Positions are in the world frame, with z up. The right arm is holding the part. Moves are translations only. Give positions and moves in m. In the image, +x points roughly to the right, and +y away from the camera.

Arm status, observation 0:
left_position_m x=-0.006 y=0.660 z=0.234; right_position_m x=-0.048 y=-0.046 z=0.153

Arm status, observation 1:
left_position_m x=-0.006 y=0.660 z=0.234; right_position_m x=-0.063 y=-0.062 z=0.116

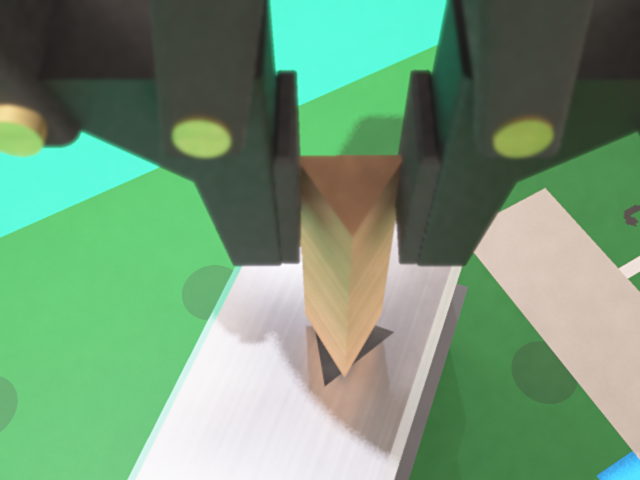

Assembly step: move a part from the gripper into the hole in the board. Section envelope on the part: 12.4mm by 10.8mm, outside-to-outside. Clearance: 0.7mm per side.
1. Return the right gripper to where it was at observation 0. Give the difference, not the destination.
x=0.015 y=0.016 z=0.037

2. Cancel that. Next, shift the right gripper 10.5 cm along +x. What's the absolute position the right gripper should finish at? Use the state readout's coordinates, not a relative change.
x=0.042 y=-0.062 z=0.116

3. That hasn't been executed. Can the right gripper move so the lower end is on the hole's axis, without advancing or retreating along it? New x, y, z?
x=-0.063 y=-0.062 z=0.116
